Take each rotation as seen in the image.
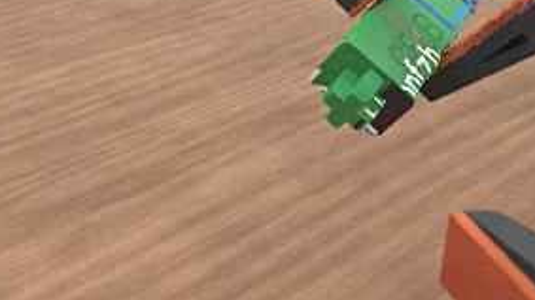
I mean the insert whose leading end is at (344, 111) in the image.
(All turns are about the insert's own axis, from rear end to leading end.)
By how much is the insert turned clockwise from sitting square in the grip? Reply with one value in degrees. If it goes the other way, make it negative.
-5
